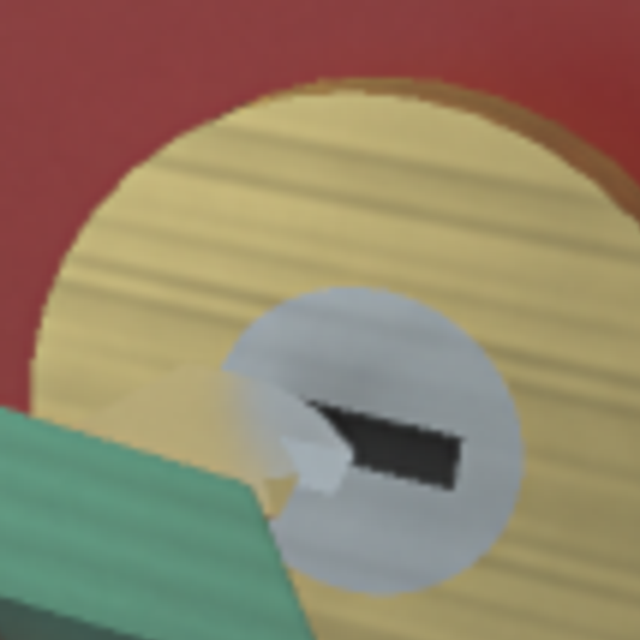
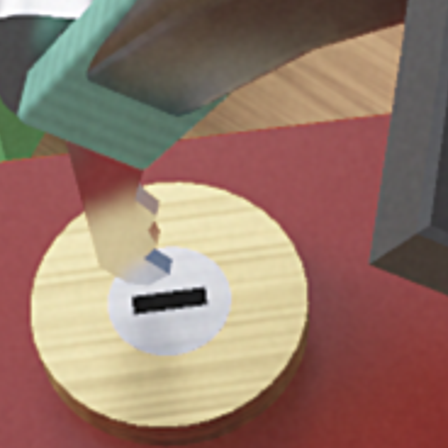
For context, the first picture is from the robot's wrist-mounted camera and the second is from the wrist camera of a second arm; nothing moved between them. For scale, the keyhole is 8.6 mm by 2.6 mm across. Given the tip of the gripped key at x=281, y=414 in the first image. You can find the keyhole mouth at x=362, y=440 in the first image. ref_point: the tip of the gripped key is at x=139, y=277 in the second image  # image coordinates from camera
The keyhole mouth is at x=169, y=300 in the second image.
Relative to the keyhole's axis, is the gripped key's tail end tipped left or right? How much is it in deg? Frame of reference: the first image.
0°
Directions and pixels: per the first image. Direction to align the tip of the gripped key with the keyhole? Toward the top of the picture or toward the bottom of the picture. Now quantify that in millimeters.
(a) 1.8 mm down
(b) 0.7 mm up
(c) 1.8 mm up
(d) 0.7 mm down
a
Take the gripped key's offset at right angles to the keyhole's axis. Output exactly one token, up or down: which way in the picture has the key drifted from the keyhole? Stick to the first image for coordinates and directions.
up
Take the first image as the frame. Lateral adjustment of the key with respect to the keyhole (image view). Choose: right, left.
Right
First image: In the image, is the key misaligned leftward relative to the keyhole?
Yes
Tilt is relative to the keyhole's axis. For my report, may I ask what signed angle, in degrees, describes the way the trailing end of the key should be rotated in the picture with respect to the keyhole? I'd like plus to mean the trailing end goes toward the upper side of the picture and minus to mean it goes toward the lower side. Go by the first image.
-3°
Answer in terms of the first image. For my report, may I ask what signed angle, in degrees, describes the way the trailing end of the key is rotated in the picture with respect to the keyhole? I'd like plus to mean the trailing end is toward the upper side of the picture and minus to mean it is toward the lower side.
+3°
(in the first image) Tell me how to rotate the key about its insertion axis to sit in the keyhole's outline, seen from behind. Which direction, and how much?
Counterclockwise, 16 degrees
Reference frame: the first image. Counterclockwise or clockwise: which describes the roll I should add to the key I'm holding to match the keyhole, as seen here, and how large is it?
Counterclockwise, 16°.
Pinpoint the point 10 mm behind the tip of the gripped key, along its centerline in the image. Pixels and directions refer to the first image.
x=212, y=460
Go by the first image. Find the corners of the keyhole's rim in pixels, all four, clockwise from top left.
x=272, y=391, x=463, y=436, x=454, y=491, x=265, y=444
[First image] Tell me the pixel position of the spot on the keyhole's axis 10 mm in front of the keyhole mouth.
x=302, y=499
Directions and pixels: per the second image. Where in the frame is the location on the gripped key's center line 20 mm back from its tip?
x=116, y=178
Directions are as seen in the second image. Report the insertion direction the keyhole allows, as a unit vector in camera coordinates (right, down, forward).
[-0.03, 0.46, 0.89]
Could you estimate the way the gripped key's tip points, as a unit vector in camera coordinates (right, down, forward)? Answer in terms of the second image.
[-0.01, 0.50, 0.86]
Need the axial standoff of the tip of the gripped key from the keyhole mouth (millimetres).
3.8
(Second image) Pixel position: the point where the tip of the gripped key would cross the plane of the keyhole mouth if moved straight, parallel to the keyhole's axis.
x=143, y=292
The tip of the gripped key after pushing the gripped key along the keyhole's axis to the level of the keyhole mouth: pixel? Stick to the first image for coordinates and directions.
x=304, y=394
